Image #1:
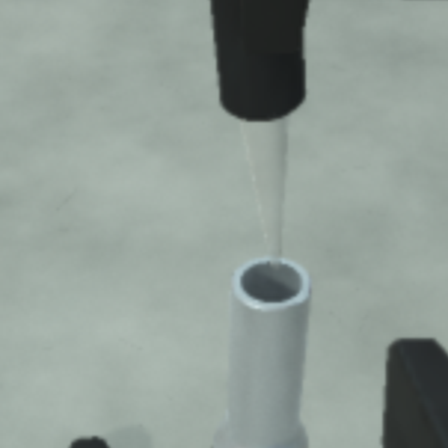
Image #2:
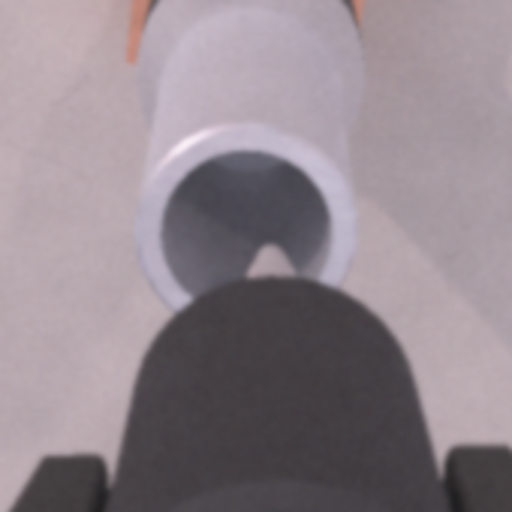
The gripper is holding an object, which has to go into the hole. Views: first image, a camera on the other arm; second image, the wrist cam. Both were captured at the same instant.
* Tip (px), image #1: (275, 264)
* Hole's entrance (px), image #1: (271, 282)
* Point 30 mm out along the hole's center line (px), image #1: (278, 176)
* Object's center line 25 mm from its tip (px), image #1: (269, 177)
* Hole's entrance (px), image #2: (246, 235)
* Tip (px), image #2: (271, 258)
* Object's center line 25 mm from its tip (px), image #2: (272, 333)
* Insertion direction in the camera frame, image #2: [0.02, -0.47, 0.88]
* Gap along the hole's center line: 3.4 mm
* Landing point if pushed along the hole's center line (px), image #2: (271, 245)
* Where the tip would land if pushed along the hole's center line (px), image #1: (274, 276)
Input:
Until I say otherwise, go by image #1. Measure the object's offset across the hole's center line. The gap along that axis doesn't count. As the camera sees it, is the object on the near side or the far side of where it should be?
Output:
the far side
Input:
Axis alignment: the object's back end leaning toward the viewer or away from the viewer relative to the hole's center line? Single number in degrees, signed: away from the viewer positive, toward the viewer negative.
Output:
-0.7
